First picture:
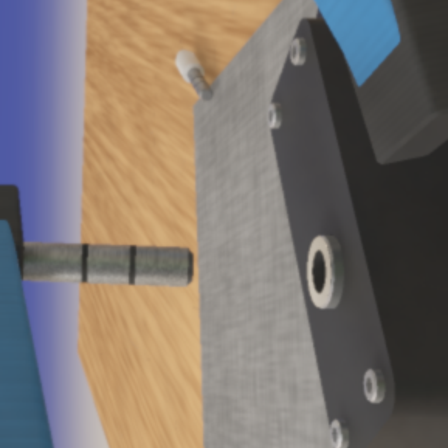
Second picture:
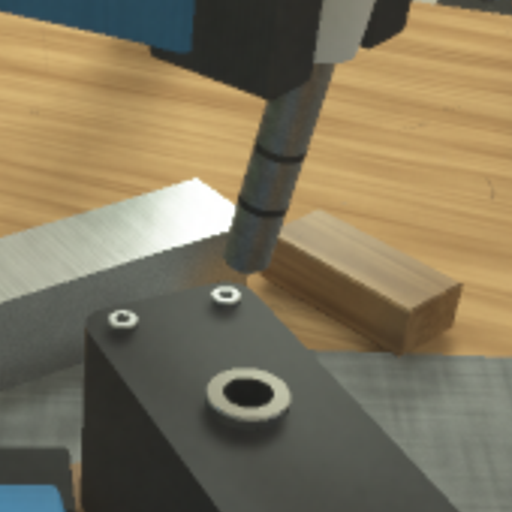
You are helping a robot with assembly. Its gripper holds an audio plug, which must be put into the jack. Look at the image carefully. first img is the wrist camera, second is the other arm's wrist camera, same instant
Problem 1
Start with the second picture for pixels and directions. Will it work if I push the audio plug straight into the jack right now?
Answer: Not yet. Tilt the audio plug's back end 9 degrees left and 2 degrees to the far side, pivoting on its tip. Move the audio plug 3 mm right and 1 mm to the far side. Then slide it straight in.
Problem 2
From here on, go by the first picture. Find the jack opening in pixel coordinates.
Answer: (319, 271)
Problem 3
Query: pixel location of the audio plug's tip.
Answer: (192, 267)
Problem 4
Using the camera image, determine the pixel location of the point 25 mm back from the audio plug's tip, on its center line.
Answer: (35, 261)
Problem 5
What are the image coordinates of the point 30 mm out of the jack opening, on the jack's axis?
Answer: (133, 271)
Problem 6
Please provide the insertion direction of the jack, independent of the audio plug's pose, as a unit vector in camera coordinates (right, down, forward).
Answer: [1.00, 0.00, 0.00]
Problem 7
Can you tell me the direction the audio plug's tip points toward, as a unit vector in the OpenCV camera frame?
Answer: [0.99, 0.03, -0.15]
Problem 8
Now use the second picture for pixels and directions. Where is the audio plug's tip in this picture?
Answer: (243, 263)
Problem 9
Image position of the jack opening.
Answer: (248, 392)
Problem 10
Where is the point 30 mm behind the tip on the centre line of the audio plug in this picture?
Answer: (313, 41)
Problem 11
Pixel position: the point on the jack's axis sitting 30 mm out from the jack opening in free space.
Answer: (275, 199)
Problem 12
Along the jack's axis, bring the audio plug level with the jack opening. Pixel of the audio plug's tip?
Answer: (227, 393)
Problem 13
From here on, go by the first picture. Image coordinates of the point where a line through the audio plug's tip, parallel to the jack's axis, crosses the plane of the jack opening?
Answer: (325, 267)
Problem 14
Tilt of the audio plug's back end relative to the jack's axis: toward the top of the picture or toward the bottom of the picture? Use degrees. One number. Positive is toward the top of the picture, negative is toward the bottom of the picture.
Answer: +2
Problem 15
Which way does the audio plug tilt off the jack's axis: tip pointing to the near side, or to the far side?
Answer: Near side
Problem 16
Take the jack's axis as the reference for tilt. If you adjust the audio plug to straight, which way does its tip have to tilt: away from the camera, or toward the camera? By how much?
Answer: Away from the camera, 9 degrees
